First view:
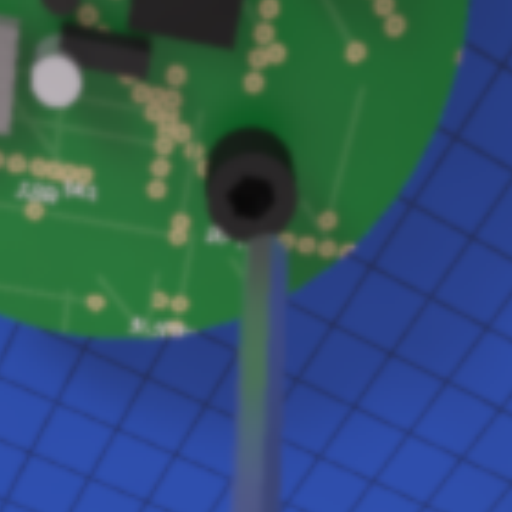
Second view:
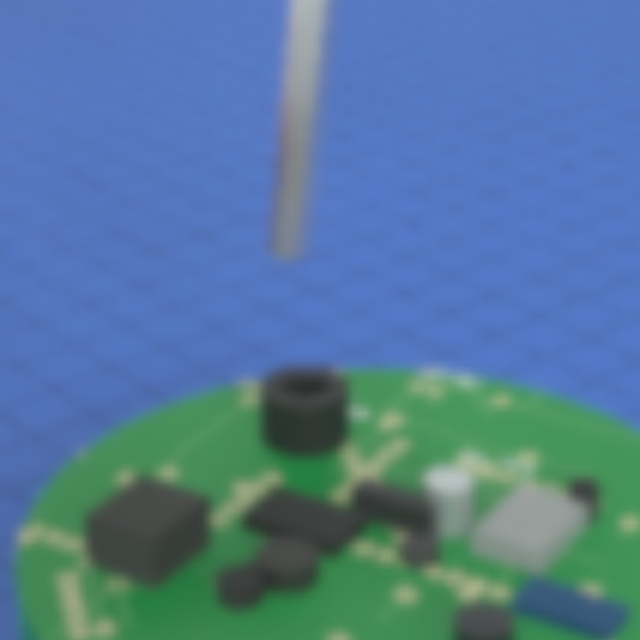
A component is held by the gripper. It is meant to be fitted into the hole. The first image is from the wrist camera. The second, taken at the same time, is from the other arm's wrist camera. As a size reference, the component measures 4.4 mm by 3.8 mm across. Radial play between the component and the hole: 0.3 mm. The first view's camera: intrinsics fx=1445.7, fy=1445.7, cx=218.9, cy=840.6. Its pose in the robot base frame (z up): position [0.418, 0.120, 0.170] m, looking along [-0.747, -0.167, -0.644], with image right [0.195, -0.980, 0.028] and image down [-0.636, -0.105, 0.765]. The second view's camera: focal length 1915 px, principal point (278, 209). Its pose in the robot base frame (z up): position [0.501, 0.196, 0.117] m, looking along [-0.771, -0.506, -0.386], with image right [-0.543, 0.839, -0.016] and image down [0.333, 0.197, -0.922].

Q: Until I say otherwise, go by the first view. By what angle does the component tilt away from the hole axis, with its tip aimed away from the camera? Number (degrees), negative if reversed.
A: -7
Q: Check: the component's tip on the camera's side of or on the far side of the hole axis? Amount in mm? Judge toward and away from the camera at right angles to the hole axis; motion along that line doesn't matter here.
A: camera's side, 2.8 mm
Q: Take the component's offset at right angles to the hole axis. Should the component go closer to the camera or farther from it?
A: Farther
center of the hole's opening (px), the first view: (251, 199)
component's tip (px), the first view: (265, 251)
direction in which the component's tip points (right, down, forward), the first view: [0.04, -0.84, 0.53]
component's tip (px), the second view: (287, 255)
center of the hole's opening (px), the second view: (304, 384)
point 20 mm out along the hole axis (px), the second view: (302, 212)
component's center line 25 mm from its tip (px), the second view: (313, 15)
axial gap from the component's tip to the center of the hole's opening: 16.3 mm
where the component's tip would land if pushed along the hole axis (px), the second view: (289, 396)
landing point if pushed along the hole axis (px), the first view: (258, 172)
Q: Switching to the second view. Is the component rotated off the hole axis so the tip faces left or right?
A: left
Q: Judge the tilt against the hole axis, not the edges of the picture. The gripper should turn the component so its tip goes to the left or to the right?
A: So the tip goes to the right.
